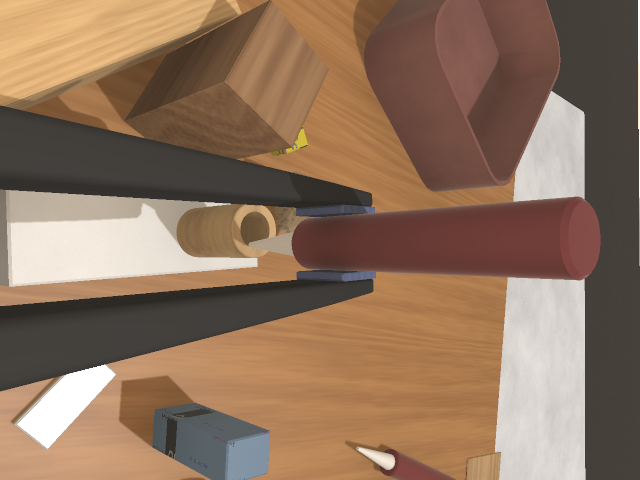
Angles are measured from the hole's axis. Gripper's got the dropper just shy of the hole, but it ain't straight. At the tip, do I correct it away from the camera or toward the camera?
Toward
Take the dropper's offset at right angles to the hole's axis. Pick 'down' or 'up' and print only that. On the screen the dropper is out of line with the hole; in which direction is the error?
down
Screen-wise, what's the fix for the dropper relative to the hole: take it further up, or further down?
Take it further up on the screen.
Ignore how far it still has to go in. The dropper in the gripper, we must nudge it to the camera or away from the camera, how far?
Away from the camera, 4.0 mm.
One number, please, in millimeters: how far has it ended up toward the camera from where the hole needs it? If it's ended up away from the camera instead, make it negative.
+4.0 mm
